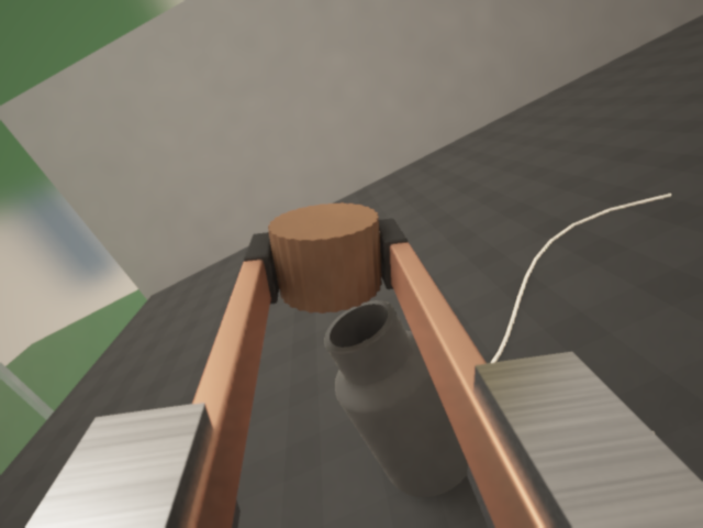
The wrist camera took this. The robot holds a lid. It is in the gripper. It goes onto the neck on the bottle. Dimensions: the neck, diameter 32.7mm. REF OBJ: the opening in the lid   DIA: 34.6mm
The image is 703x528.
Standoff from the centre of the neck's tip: 24.0 mm
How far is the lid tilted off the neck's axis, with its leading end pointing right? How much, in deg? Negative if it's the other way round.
-20.1
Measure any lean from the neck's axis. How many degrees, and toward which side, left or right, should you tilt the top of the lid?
20.1 degrees, left
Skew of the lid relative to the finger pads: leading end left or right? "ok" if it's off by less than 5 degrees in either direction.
ok
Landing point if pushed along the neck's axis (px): (358, 333)
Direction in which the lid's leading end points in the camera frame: [0.08, 0.90, 0.43]
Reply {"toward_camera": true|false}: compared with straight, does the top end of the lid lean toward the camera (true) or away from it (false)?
{"toward_camera": true}
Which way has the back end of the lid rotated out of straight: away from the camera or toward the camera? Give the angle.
Toward the camera, 6.4°
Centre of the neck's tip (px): (358, 324)
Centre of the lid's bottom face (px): (331, 285)
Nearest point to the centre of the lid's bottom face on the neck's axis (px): (331, 277)
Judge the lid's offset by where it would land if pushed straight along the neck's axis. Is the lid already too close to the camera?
Yes
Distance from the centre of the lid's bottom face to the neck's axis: 6.4 mm
